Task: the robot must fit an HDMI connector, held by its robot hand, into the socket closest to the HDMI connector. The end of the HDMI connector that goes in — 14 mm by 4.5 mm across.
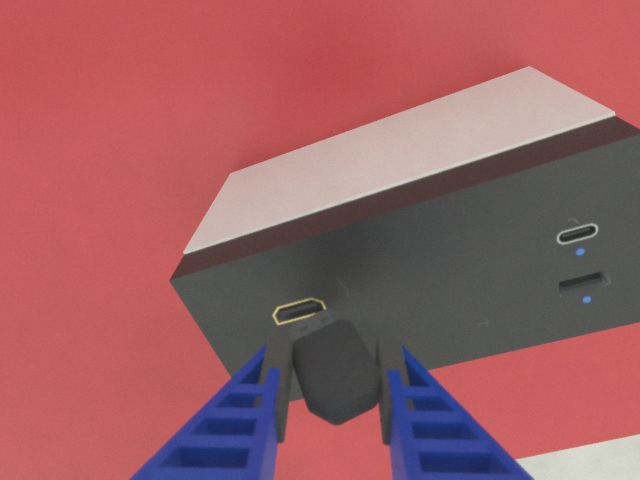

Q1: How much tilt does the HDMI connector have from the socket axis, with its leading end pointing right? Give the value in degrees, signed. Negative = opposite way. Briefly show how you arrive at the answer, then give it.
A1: Leading end at (313, 321)
30 mm back along its center line: (347, 395)
If it were straight, that would be at (303, 409)
The difference has a component of 41.4 px right
At about 4.56 px/mm, that's 41.4 / 4.56 = 9.1 mm
Its tail end leans asin(9.1 / 30) = 18° that way, so its leading end points left
Answer: -18
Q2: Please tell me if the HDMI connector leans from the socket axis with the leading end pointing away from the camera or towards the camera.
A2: Away
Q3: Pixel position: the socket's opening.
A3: (298, 310)
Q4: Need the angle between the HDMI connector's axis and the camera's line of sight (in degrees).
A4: 36 deg
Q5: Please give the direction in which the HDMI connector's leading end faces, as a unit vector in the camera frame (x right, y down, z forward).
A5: [-0.26, -0.39, 0.88]
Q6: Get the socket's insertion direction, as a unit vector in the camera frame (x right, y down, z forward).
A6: [0.06, -0.50, 0.87]
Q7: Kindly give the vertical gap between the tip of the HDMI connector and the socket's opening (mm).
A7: 5.0 mm
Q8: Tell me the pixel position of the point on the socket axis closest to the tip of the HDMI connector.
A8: (296, 321)
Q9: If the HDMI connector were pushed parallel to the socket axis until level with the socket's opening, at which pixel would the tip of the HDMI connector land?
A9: (314, 310)
